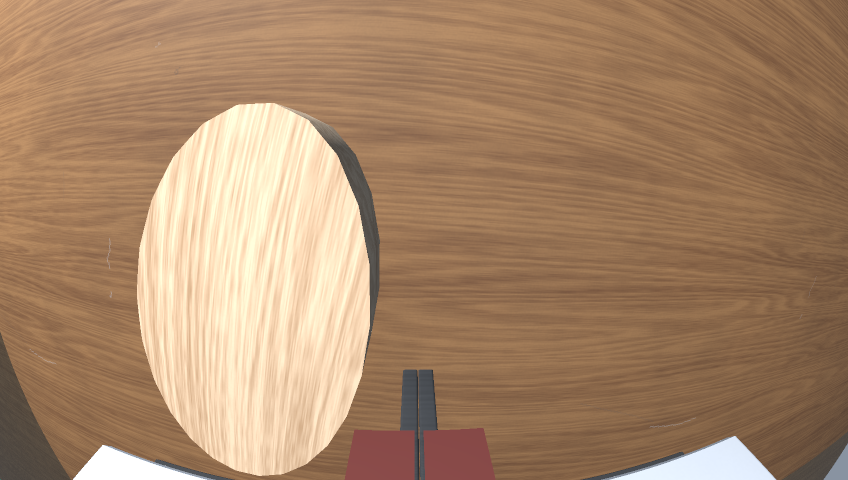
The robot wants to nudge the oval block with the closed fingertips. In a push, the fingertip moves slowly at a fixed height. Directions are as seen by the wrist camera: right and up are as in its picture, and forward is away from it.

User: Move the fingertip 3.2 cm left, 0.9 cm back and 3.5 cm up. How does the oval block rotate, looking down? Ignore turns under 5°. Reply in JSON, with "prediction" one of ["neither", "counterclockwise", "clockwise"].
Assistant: {"prediction": "counterclockwise"}

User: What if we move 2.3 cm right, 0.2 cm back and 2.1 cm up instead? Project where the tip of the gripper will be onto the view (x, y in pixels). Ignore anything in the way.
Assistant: (493, 316)

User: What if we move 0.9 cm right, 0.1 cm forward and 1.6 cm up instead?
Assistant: (447, 331)

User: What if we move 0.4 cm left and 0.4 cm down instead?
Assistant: (404, 392)
